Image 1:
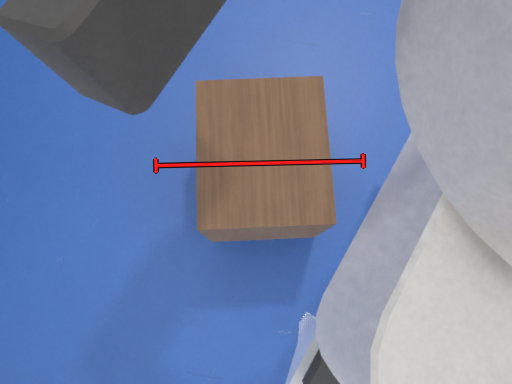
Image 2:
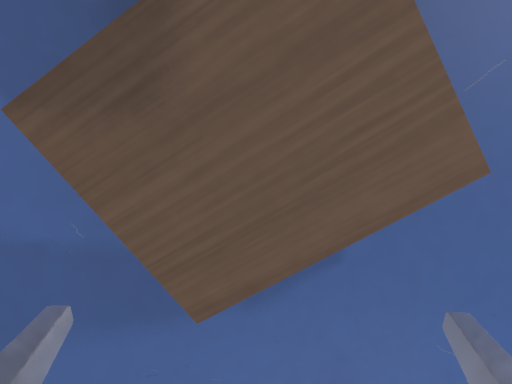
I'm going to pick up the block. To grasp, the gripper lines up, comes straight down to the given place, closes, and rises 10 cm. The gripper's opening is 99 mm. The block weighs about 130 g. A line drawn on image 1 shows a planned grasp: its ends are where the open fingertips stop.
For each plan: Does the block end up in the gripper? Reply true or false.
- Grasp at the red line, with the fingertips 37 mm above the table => true
